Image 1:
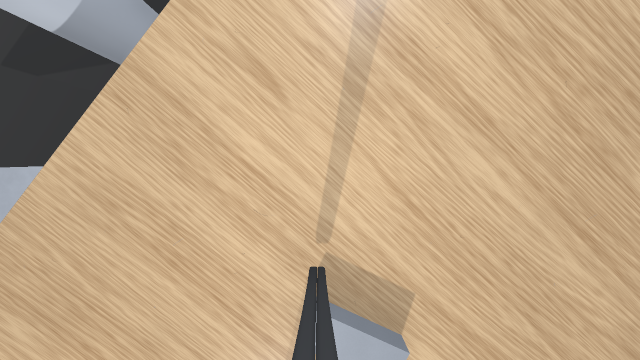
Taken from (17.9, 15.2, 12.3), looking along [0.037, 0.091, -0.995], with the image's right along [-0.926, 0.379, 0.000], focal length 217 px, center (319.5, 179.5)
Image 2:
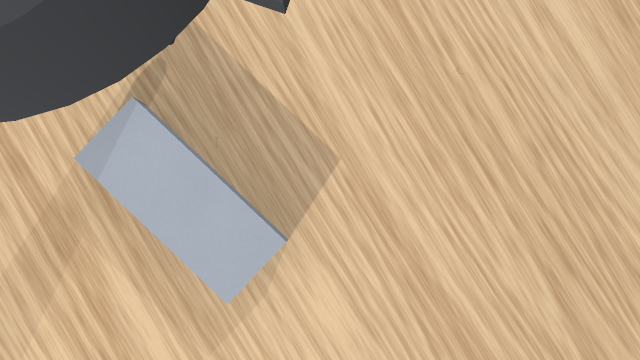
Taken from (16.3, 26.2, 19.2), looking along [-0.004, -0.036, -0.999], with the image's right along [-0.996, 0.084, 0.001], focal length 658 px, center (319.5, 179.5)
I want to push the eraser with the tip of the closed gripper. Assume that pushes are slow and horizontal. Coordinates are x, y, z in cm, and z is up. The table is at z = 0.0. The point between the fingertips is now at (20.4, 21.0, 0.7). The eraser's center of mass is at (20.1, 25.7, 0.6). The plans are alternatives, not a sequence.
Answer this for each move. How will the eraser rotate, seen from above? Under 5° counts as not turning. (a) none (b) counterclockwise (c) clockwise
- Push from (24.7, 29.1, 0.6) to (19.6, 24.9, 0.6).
c
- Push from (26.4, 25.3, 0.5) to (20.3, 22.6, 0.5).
c
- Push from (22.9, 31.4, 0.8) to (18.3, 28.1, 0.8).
b
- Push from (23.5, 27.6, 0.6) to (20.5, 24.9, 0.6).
c
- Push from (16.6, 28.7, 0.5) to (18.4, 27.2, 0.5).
a
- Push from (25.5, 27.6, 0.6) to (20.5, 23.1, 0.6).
c
